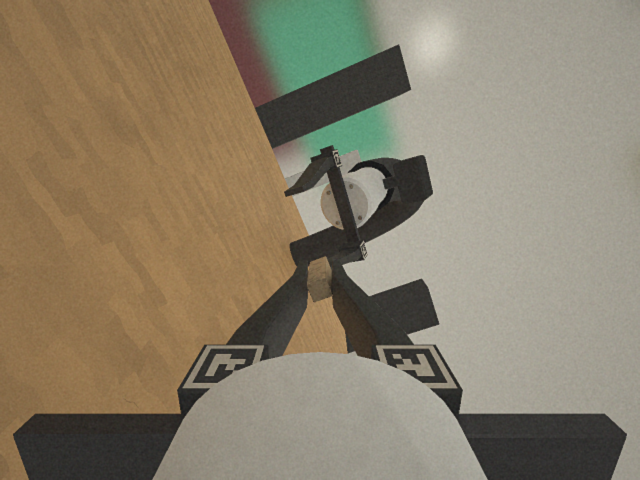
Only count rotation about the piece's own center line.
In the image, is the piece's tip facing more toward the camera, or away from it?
away

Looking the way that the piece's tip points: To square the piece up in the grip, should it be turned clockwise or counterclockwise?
clockwise

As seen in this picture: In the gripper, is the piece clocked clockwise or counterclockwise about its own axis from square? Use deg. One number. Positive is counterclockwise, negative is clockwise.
21
